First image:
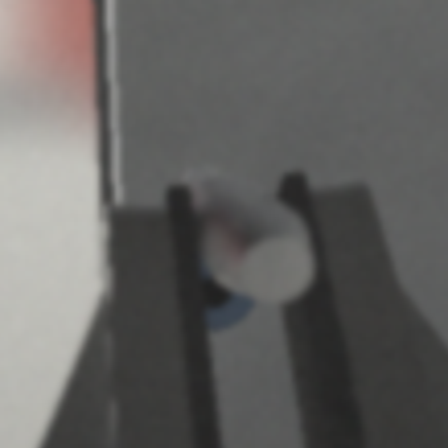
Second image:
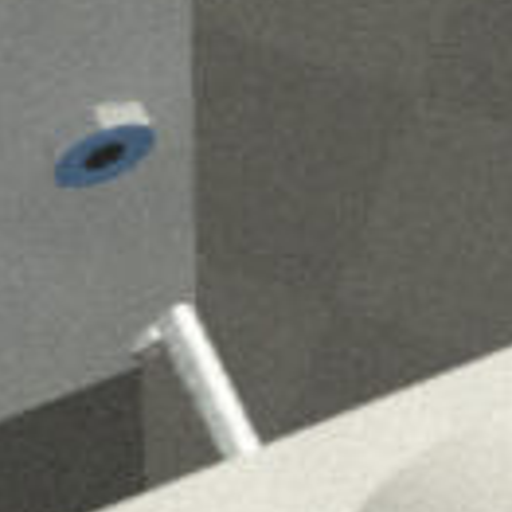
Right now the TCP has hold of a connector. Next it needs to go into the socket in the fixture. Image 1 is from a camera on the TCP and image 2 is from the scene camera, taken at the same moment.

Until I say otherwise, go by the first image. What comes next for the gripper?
Shift the connector 2.6 mm to the right and 15.6 mm toward the bottom of the picture. Then slide it straight in.
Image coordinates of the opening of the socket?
(214, 292)
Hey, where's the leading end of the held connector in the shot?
(201, 182)
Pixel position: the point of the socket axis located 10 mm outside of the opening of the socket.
(227, 314)
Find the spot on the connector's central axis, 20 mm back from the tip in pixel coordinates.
(229, 215)
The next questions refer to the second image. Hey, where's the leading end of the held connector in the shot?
(171, 312)
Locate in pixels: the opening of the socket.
(104, 155)
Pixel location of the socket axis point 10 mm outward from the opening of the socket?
(147, 244)
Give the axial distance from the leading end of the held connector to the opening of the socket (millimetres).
10.2
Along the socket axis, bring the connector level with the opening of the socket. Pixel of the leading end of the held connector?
(129, 224)
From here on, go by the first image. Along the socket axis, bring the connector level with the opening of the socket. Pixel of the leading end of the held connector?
(189, 170)
